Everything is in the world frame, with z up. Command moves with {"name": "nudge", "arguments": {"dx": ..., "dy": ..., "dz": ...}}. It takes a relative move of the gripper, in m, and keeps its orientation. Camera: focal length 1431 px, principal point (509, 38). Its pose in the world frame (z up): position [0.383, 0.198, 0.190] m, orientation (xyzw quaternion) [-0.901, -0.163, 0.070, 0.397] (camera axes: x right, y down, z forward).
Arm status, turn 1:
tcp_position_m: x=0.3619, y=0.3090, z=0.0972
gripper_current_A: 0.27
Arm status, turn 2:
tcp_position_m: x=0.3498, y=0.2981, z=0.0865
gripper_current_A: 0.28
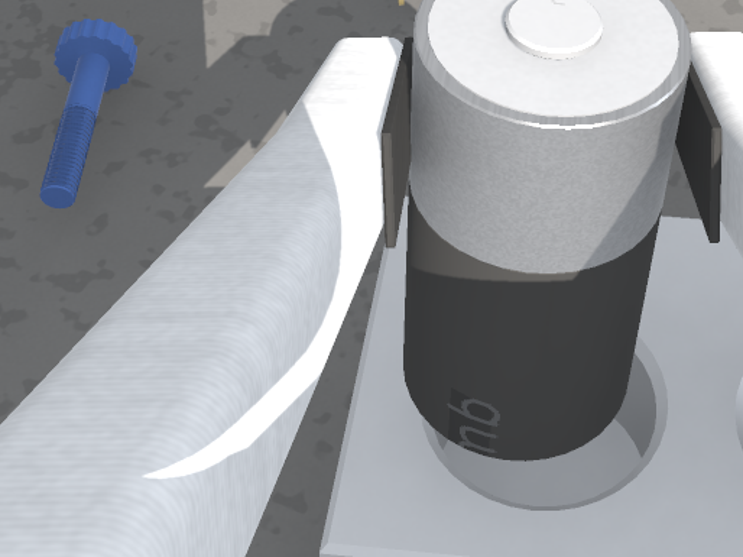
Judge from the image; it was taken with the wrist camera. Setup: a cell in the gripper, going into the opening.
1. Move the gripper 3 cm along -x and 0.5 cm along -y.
{"name": "nudge", "arguments": {"dx": -0.0300, "dy": -0.0050, "dz": 0.0000}}
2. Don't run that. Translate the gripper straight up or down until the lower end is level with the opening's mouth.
{"name": "nudge", "arguments": {"dx": 0.0000, "dy": 0.0000, "dz": -0.0083}}
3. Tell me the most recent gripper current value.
0.28 A
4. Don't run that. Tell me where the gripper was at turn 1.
x=0.3619, y=0.3090, z=0.0972
